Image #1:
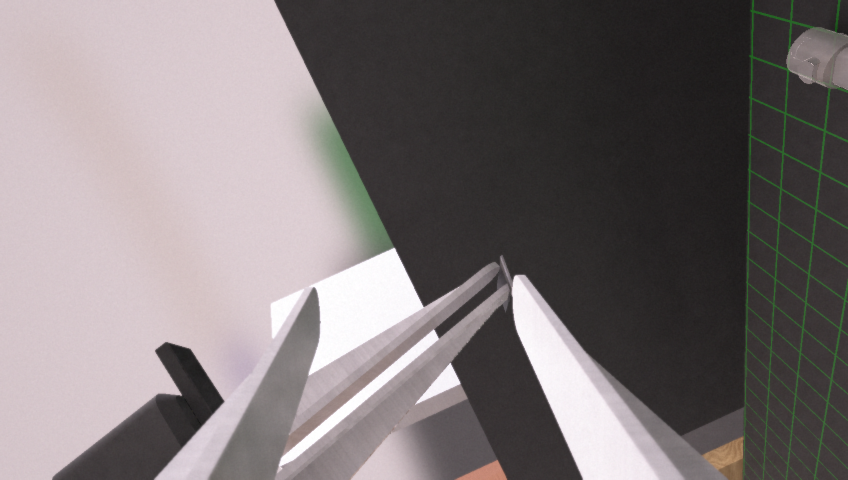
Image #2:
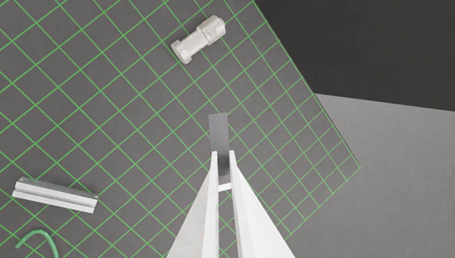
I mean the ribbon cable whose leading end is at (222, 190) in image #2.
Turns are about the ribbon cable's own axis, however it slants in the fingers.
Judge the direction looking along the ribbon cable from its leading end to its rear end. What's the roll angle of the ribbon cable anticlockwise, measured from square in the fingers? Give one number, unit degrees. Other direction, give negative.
-22

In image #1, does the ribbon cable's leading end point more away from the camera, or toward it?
toward

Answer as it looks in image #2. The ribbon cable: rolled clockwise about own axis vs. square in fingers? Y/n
no
